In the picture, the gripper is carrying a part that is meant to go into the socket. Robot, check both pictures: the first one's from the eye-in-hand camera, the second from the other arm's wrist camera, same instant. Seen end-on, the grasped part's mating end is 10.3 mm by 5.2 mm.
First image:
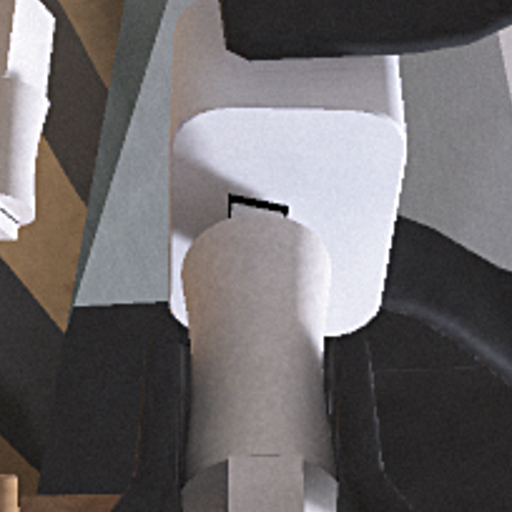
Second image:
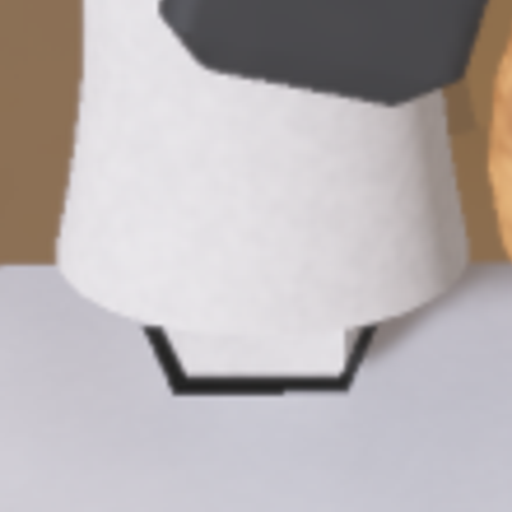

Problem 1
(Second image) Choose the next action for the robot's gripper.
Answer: It's lined up and straight, so guide it straight in.
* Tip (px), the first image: [255, 234]
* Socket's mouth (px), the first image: [256, 230]
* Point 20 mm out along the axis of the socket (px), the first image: [259, 395]
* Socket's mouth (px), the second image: [260, 358]
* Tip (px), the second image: [263, 345]
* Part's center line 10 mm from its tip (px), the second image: [262, 158]
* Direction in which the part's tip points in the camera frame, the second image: [0.00, 0.90, 0.45]
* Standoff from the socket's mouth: 1 mm
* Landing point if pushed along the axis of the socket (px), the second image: [263, 357]
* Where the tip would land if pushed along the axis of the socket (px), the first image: [255, 229]
